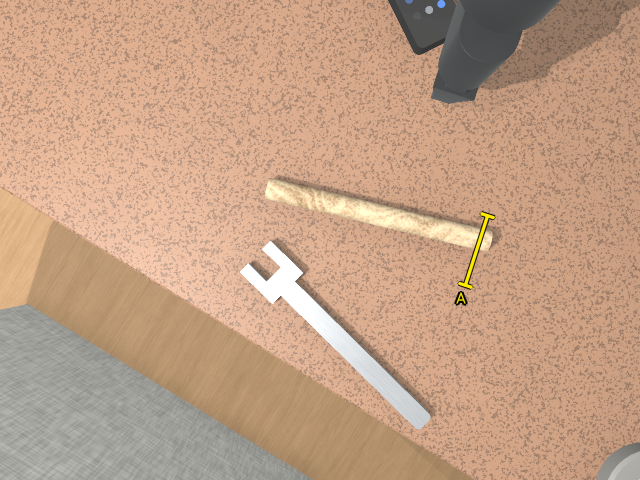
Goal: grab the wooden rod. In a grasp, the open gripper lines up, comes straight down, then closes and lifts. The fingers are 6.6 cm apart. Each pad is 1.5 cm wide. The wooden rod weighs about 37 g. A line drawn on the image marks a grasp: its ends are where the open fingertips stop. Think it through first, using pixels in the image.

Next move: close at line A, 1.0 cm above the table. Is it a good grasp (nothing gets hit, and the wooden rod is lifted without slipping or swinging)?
Open fingertips: (465, 285) and (487, 215)
Way in: clear.
The fingers overlap it by 1.0 cm from their tips.
Width at the pads: 1.9 cm
Once gripped, the pads press on it head-on.
Weight: about 37 g
Center of mass: (377, 214), 9.6 cm horizontally from the middle of where it's gripped
The pads can hold that.
Answer: Yes.
